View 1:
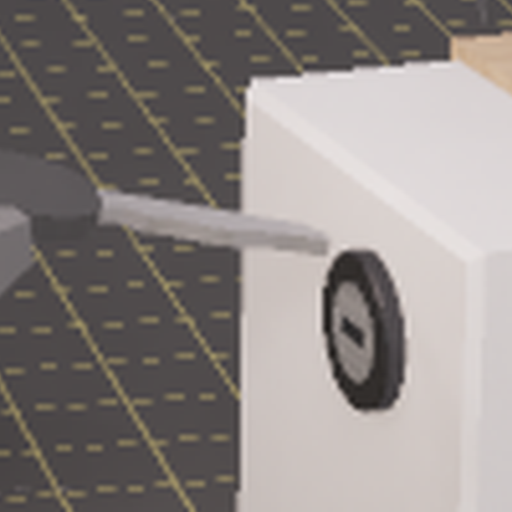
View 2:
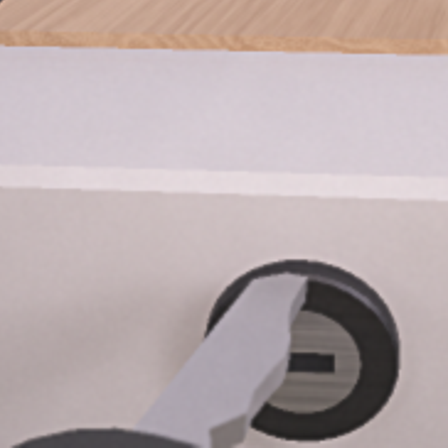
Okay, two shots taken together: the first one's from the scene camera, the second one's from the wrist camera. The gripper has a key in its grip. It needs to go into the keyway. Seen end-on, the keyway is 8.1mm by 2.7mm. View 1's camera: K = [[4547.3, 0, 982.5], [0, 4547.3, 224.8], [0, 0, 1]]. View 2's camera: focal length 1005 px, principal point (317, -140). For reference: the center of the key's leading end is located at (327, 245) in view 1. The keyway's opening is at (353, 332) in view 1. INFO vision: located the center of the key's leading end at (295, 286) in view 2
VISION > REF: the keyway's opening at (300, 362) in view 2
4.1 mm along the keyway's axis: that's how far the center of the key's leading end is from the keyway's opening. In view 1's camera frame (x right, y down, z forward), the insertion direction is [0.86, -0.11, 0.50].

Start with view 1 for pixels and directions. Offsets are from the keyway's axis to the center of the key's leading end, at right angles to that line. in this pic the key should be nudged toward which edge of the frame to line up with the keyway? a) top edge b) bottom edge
b
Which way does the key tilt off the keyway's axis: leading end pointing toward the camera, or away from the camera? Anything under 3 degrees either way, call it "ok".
toward
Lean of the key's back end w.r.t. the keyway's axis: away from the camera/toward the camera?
away
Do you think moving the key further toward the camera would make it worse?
Yes
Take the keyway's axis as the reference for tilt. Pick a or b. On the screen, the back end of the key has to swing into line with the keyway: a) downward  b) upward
a
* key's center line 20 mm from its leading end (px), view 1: (184, 222)
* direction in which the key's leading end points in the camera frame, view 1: [0.91, 0.16, 0.38]
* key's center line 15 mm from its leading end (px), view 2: (248, 354)
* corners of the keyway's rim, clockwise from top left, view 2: (265, 350), (335, 353), (335, 373), (265, 370)
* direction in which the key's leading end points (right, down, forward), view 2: [0.27, -0.01, 0.96]
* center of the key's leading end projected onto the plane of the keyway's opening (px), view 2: (298, 262)
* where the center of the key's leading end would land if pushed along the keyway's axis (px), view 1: (355, 242)
